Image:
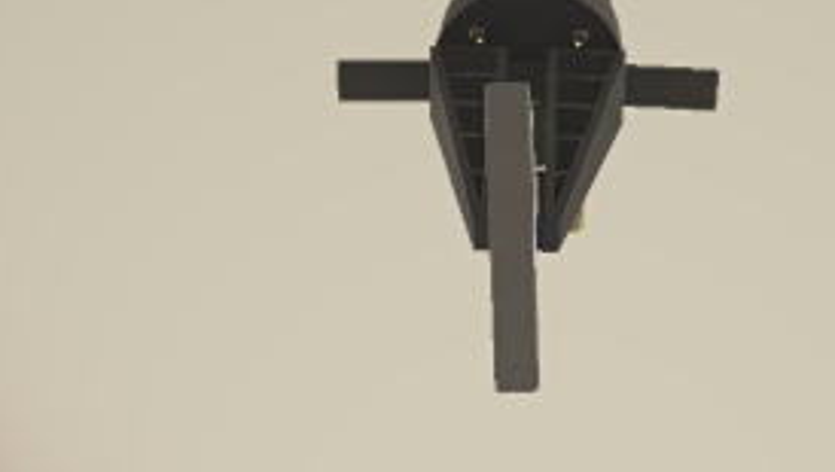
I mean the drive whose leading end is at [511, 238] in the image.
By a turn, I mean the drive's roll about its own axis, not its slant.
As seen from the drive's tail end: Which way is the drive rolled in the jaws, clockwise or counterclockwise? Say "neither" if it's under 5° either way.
neither
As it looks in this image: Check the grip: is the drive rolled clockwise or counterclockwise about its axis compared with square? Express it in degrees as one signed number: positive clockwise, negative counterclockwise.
-3.5
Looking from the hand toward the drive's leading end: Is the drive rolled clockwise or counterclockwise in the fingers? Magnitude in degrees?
Clockwise, 3.5°
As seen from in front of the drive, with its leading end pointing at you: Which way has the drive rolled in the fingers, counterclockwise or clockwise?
Counterclockwise
